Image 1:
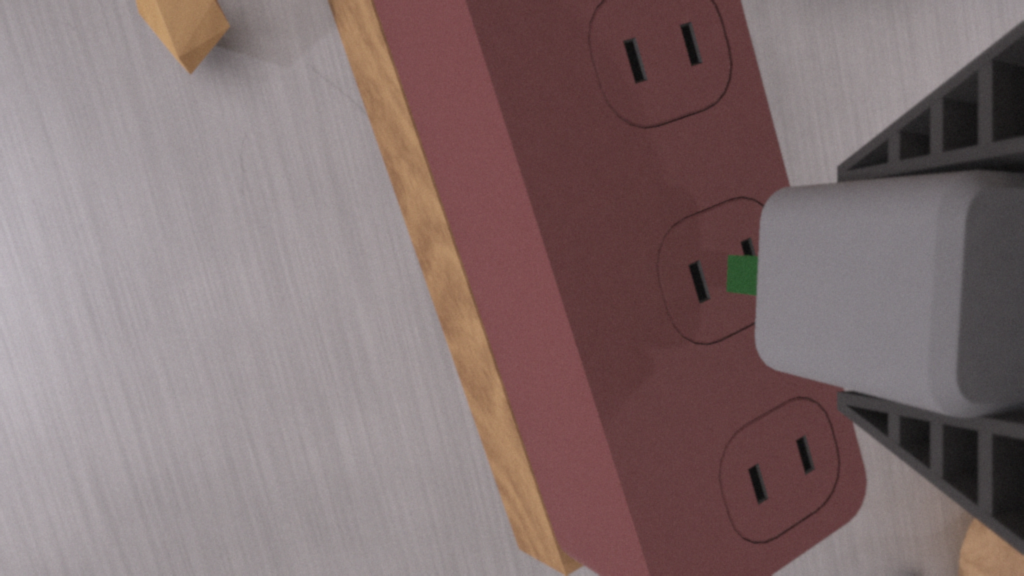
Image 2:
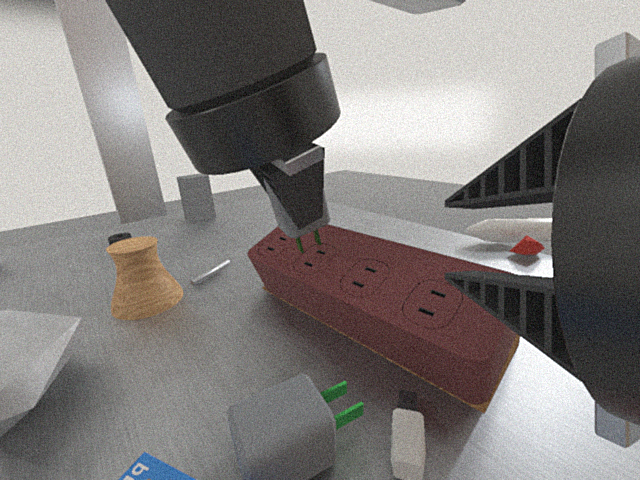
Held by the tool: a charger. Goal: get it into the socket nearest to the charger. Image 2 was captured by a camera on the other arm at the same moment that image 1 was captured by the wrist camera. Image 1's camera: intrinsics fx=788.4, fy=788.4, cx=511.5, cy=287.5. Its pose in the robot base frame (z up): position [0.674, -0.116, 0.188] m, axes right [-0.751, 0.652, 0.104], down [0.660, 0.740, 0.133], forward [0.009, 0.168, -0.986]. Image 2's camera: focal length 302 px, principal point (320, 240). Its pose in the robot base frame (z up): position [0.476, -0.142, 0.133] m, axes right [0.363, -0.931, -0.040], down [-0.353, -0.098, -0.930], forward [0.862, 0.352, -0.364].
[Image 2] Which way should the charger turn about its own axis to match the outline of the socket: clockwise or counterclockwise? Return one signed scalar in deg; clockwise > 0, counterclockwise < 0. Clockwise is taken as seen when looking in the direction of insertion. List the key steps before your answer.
Across its tip, its midline runs from (300, 251) to (319, 243)
Matched to the socket, that would run from (302, 253) to (317, 242)
So it's rolled about 20° clockwise
=> -20

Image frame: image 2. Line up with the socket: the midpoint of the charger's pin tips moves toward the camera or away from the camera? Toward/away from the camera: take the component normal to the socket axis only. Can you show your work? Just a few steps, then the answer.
Image 2: tip at (310, 247), socket at (314, 258)
Image 1: tip at (761, 273), socket at (725, 270)
Let g be the gap along the axis, d the offset away from image 2's camera, and s the offset to the right in image 2
s ≈ -0.3 mm
In image 2 it looks 7.5 mm out along the axis: 0.79 g + 0.61 d = 7.5
In image 1 it looks 0.7 mm across the axis (down is positive): 0.97 d - 0.25 s = 0.7
Solving: g = 9.0 mm, d = 0.6 mm
=> Toward

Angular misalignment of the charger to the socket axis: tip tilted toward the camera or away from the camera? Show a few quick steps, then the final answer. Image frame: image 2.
Tip at (310, 247)
10 mm back along its center line: (306, 234)
If it were straight, that would be at (305, 235)
The difference has a component of 0.7 px away from the camera
At about 0.86 px/mm, that's 0.7 / 0.86 = 0.8 mm
Its rear end leans asin(0.8 / 10) = 5° that way, so its tip points toward the camera
=> Toward

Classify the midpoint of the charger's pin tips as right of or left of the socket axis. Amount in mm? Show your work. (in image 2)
Tip at (310, 247), socket at (314, 258)
Gap along the axis ≈ 8.9 mm
Pushed straight in, it lands at (314, 257)
Its miss has a component of 0.5 px left
Scale that way ≈ 1.5 px/mm
Offset = 0.5 / 1.5 = 0.3 mm
=> Left, 0.3 mm

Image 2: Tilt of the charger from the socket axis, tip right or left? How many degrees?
Left, 6 deg

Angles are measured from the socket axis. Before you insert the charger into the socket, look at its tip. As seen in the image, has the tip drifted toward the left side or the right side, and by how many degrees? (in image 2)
The left side, 6 degrees
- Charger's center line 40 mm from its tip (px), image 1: (956, 289)
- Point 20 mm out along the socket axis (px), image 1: (809, 268)
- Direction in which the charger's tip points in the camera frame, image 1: [-0.31, -0.07, 0.95]
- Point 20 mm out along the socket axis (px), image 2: (305, 234)
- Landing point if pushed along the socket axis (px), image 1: (726, 274)

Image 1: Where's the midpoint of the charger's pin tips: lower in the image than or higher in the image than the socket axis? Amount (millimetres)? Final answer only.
Lower, 0.7 mm

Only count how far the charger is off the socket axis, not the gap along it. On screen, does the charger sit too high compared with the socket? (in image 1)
No
